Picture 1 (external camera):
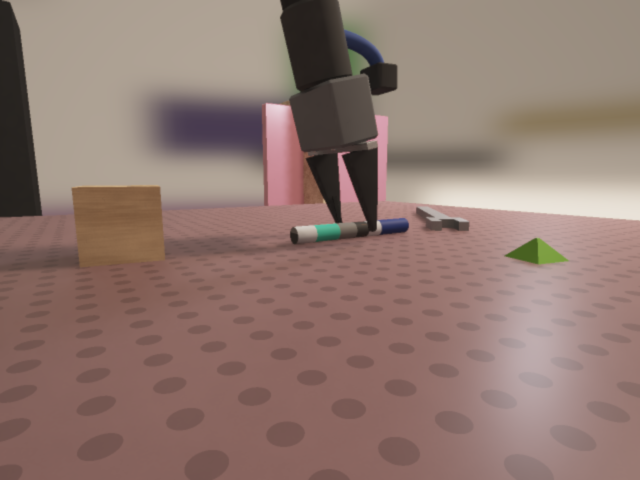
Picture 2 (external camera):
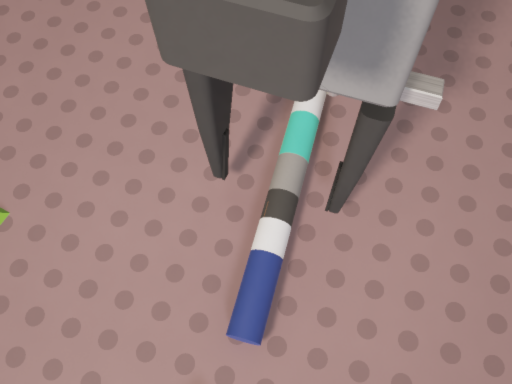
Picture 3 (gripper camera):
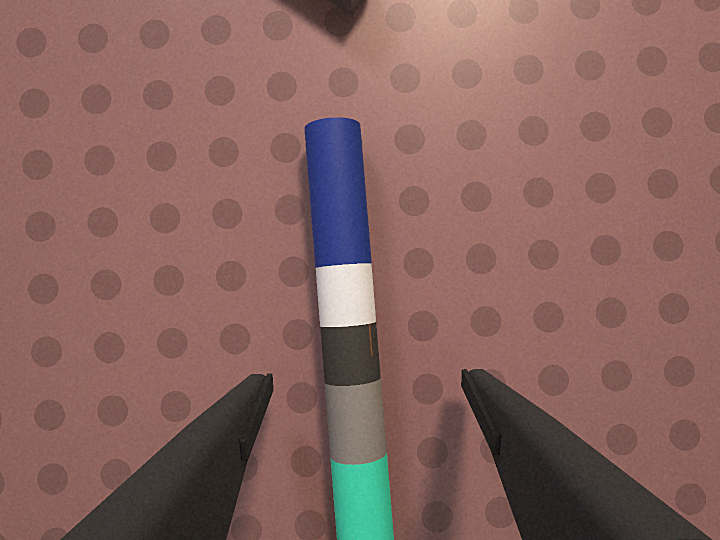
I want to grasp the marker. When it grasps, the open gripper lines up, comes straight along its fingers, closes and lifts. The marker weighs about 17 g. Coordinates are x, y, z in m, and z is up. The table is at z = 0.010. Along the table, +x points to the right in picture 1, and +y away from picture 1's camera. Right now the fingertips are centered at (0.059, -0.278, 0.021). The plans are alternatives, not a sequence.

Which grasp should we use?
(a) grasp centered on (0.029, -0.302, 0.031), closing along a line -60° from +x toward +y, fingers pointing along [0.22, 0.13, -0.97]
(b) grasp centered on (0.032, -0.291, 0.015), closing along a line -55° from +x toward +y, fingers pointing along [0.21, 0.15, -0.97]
(b)

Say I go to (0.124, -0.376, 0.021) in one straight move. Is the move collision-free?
No

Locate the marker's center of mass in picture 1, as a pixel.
(354, 229)

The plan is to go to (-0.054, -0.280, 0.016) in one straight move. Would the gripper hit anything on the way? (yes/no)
yes

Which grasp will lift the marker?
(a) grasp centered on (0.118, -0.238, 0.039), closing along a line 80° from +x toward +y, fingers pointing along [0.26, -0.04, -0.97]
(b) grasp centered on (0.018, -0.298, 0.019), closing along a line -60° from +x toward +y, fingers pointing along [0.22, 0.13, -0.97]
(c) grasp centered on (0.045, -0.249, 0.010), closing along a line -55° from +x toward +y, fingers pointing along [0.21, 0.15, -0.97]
(b)

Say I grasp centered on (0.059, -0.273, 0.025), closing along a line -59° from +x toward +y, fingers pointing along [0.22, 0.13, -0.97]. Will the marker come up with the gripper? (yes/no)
no

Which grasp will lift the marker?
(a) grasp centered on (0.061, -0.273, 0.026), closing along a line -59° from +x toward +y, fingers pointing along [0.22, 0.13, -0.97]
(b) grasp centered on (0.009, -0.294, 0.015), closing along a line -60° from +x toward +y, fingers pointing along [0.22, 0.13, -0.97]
(b)

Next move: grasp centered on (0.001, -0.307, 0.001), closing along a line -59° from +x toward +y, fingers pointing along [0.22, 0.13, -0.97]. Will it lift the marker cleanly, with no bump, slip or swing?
No

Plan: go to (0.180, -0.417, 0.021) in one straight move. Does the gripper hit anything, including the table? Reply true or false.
true
